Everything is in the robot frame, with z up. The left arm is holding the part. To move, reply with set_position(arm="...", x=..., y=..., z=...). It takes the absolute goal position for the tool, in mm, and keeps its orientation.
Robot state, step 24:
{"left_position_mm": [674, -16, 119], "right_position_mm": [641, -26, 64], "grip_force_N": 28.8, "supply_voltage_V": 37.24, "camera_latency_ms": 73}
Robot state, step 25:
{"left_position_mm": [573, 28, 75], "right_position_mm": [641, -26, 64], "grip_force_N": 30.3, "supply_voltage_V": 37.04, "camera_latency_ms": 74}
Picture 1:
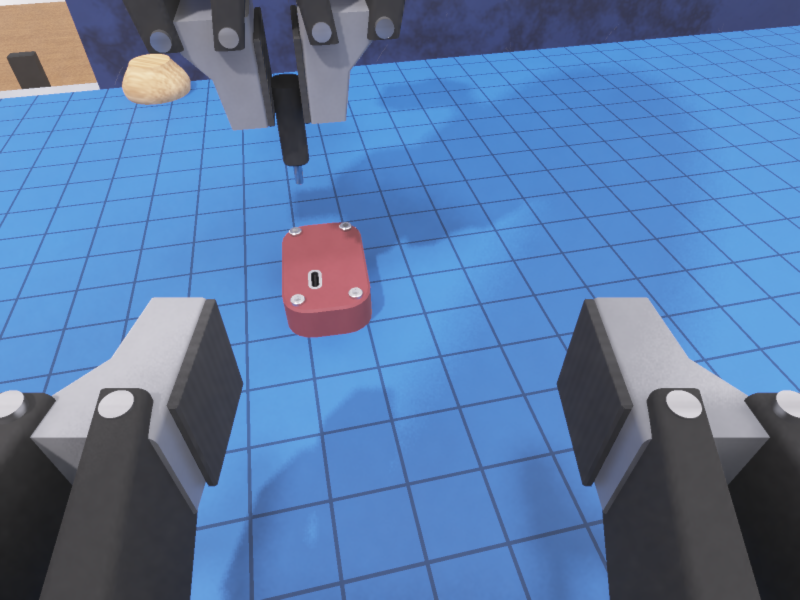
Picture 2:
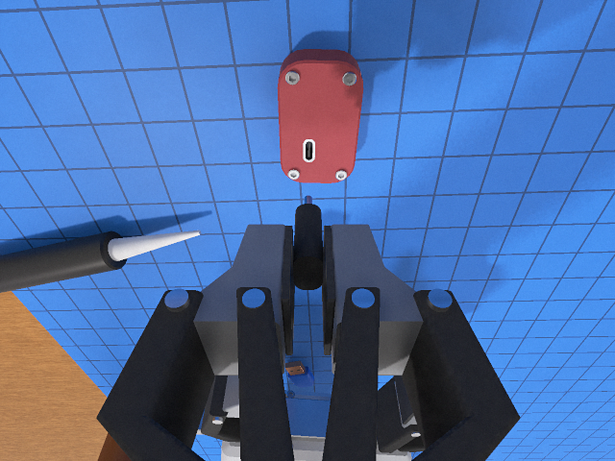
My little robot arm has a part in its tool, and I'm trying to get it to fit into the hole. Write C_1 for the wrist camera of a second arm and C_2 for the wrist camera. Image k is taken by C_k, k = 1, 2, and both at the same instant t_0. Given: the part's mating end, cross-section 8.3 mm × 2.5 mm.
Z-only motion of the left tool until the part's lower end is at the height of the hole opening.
set_position(arm="left", x=573, y=28, z=36)
